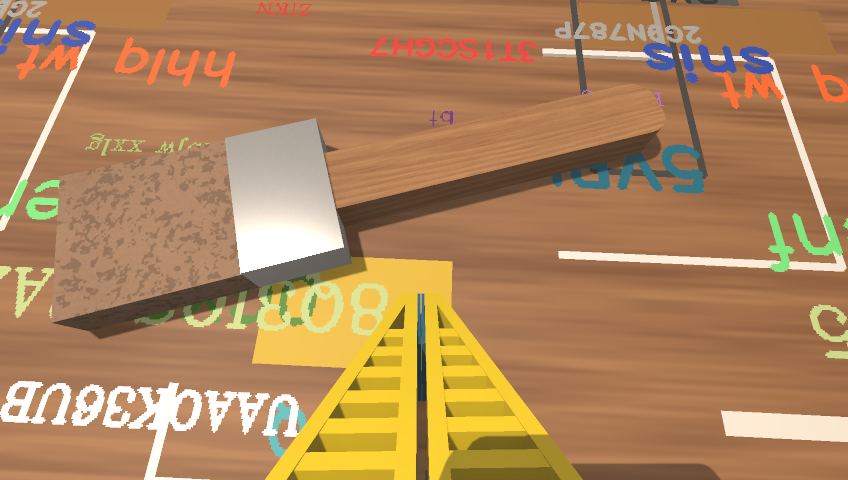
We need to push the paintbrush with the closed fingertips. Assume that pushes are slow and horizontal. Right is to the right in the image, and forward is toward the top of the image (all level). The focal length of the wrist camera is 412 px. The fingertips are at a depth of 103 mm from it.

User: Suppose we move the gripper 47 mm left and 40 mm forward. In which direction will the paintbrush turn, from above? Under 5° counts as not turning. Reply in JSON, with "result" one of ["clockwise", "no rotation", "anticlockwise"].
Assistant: {"result": "clockwise"}

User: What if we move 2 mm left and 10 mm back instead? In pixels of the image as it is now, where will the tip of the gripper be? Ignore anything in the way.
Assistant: (413, 360)

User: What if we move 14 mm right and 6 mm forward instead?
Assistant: (475, 294)

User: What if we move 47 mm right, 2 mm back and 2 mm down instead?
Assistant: (605, 327)
